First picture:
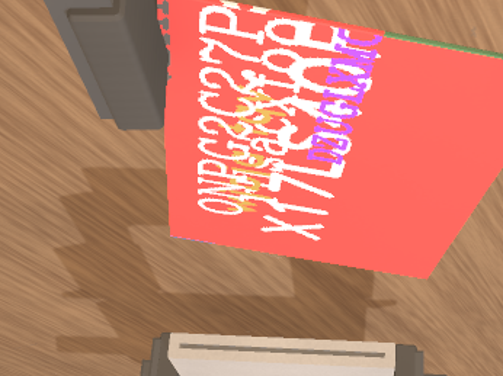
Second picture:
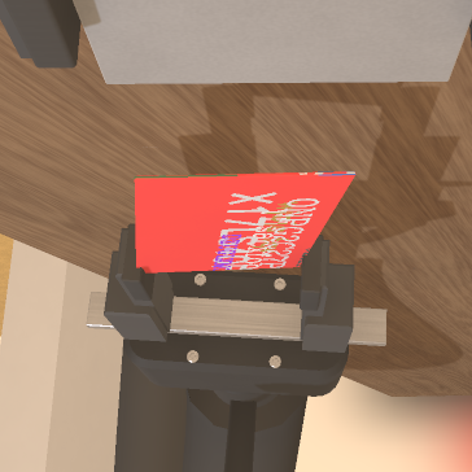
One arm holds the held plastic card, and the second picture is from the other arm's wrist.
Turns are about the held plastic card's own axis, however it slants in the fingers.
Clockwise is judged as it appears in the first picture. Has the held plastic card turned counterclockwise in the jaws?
No
